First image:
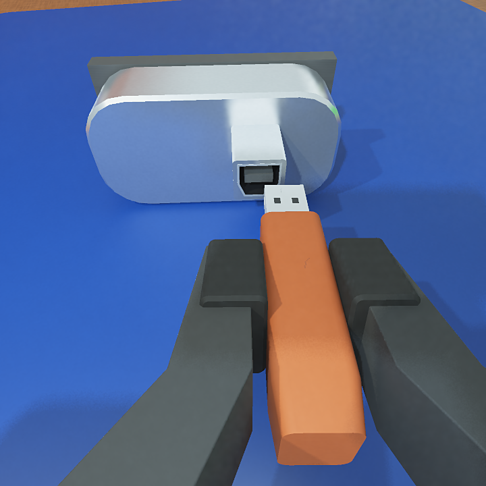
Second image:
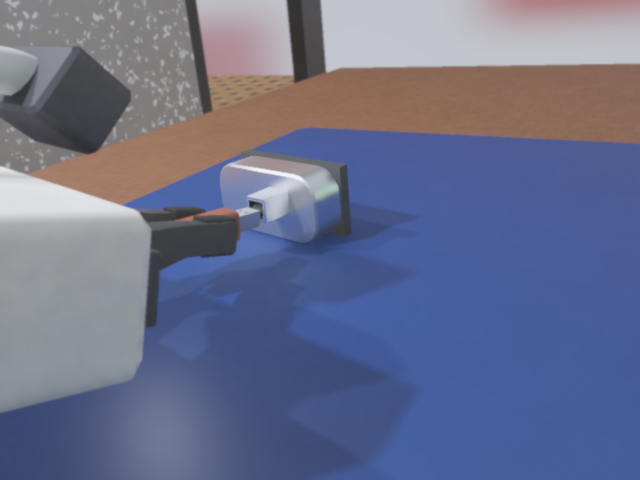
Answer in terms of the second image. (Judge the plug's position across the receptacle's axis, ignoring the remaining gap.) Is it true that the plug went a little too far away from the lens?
No

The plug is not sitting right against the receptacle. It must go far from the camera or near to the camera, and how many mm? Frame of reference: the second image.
Far from the camera, by 4.0 mm.

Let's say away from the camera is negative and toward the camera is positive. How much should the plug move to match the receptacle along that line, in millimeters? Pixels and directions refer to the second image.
-4.0 mm

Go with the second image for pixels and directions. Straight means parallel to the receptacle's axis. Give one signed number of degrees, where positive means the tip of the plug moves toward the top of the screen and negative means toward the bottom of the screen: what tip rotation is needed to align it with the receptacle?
6

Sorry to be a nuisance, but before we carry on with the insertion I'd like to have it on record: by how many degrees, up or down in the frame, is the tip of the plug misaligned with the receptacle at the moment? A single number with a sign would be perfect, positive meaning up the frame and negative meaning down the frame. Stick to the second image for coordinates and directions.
-6°

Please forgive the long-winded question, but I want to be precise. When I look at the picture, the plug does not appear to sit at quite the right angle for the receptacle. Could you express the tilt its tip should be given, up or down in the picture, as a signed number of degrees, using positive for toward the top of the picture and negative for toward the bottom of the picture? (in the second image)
+6°

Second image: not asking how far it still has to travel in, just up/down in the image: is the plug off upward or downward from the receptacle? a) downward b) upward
a
